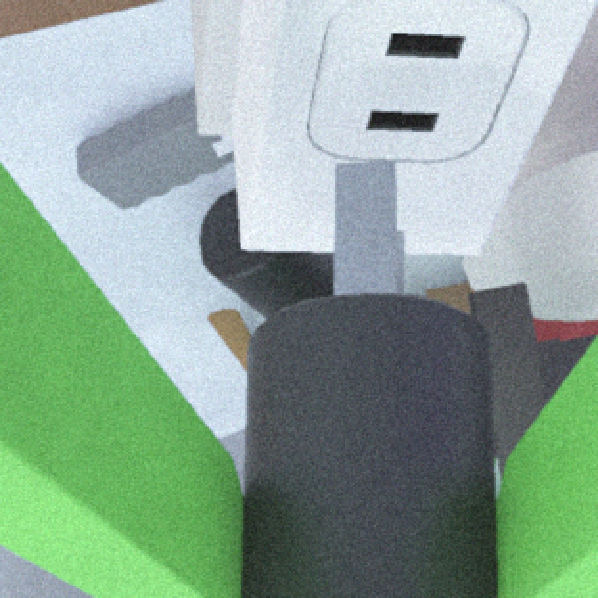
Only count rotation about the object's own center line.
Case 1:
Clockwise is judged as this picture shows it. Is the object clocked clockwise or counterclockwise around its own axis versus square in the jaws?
Counterclockwise

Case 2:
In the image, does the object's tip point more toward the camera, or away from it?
Away
